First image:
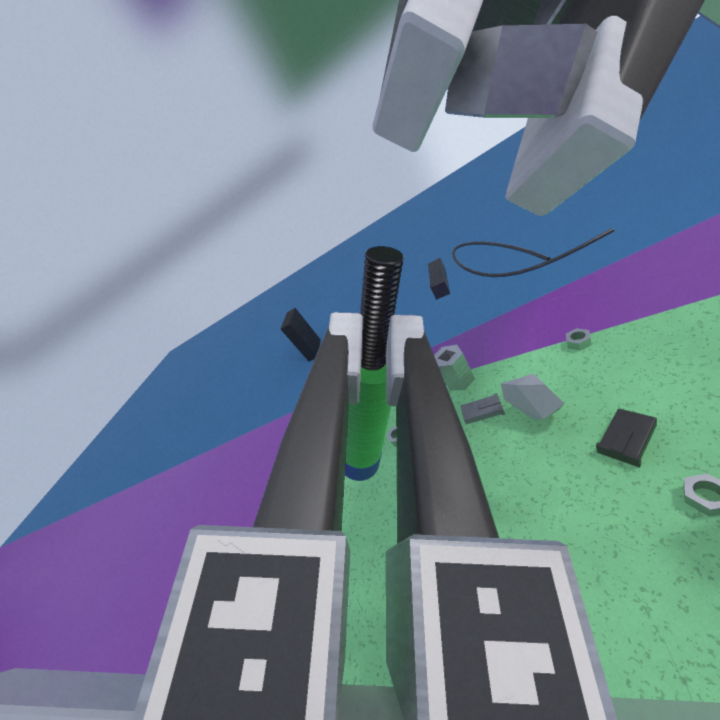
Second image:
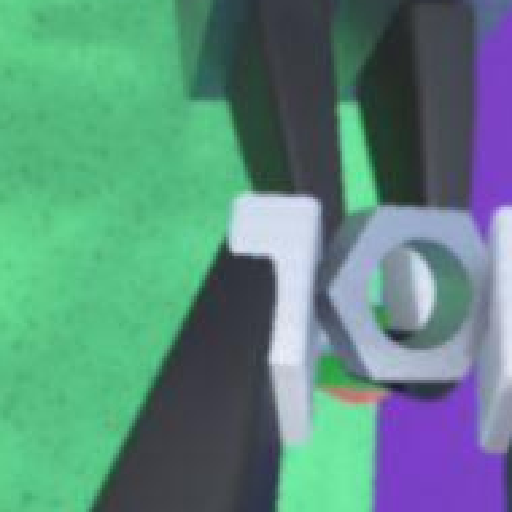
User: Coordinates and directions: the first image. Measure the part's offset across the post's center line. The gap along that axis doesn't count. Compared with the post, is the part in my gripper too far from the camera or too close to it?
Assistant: It's too close to the camera.

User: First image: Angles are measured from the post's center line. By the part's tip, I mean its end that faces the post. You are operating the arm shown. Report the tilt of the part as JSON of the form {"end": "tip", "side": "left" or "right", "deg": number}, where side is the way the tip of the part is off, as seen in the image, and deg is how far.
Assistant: {"end": "tip", "side": "right", "deg": 4}

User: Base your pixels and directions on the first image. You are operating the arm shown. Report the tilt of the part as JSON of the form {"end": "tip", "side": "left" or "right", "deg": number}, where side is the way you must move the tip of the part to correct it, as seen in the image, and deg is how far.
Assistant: {"end": "tip", "side": "left", "deg": 4}

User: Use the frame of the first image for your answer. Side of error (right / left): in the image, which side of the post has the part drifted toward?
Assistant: Right

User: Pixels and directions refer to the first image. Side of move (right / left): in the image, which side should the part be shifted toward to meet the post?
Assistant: Left

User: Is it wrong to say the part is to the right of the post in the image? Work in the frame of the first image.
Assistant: No
